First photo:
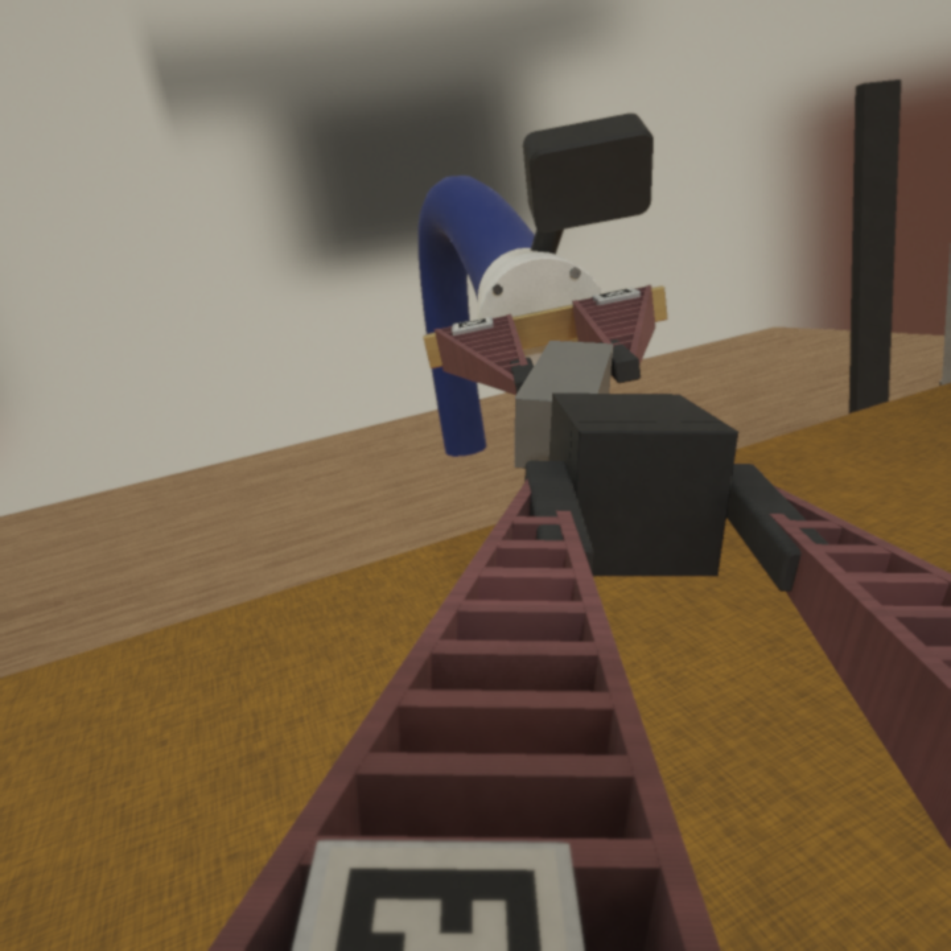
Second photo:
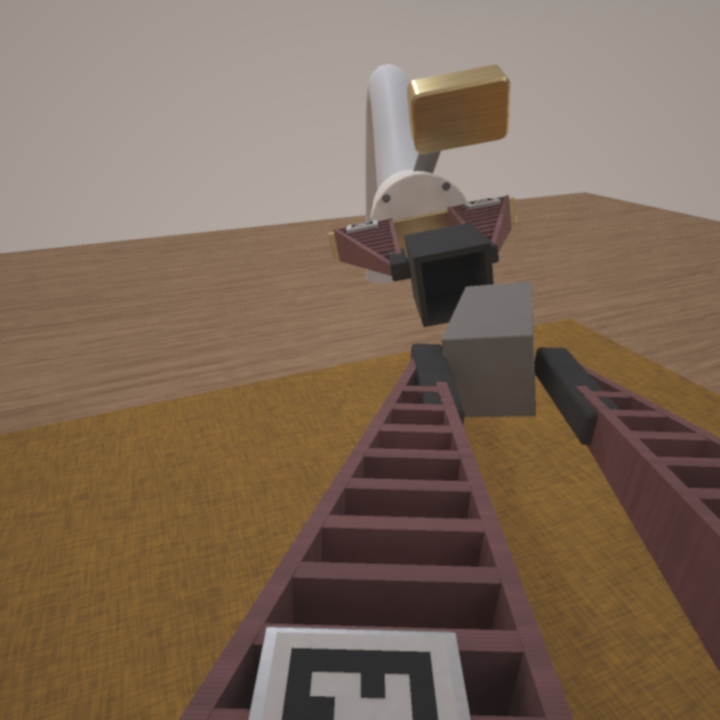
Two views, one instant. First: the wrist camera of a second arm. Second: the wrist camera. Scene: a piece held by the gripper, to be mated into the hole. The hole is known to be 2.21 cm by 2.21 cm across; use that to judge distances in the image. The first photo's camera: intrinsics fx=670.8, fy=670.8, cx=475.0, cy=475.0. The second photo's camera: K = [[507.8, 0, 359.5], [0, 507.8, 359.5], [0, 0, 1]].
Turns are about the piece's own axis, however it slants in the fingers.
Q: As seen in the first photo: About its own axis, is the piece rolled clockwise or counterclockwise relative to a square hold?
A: clockwise
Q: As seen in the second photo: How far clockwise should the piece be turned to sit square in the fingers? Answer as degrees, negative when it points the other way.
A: 11
